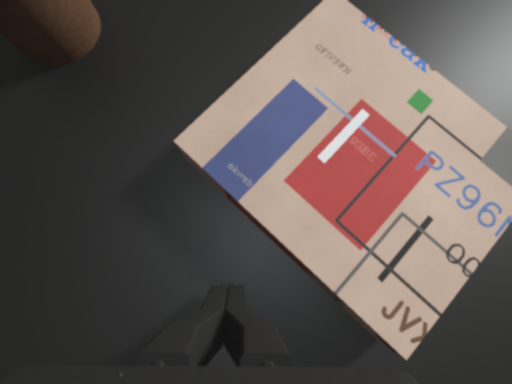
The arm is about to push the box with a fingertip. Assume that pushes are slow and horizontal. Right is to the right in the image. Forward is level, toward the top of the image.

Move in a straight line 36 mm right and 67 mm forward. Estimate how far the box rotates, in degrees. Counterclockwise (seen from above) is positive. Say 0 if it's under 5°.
-13

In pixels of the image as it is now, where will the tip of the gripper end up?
(290, 180)

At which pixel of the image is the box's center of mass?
(355, 161)

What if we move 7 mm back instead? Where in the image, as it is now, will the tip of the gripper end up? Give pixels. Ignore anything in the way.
(228, 312)

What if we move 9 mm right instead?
(243, 300)

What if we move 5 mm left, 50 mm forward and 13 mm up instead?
(219, 205)

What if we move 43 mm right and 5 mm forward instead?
(306, 289)
